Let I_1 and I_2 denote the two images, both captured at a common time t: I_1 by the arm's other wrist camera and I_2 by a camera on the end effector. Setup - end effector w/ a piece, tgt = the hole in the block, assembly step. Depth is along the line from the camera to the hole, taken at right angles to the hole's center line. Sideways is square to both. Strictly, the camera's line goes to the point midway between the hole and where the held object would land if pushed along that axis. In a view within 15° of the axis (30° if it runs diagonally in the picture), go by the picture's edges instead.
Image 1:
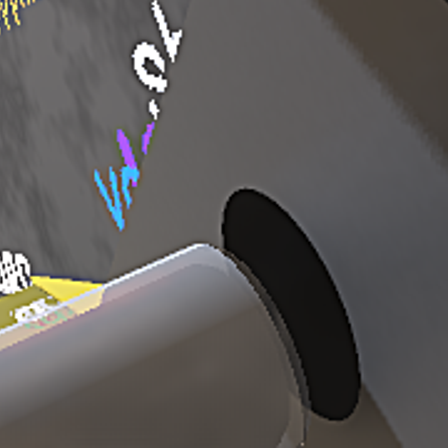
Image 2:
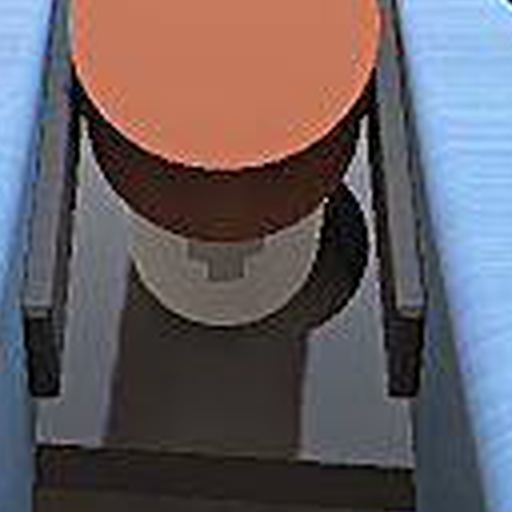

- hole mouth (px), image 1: (285, 301)
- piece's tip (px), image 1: (250, 343)
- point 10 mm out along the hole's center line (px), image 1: (156, 363)
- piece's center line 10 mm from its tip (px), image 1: (121, 407)
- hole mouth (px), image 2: (271, 242)
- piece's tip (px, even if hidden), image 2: (223, 237)
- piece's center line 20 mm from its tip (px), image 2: (223, 151)
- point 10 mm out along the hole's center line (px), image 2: (274, 204)
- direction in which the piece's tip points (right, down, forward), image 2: [0.00, 0.37, 0.93]
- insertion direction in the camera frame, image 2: [0.00, 0.37, 0.93]
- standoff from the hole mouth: 2.1 mm
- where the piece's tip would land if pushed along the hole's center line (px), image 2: (223, 244)
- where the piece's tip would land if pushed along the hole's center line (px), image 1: (276, 331)

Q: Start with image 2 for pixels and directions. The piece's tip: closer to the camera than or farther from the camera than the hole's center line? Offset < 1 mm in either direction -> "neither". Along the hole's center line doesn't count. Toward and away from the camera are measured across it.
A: neither

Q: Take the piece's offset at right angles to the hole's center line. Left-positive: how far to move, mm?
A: -3.5 mm

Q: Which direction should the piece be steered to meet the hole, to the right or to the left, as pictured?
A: It should be steered to the right.

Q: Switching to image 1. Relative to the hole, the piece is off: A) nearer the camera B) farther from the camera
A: B

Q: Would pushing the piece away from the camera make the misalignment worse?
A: Yes
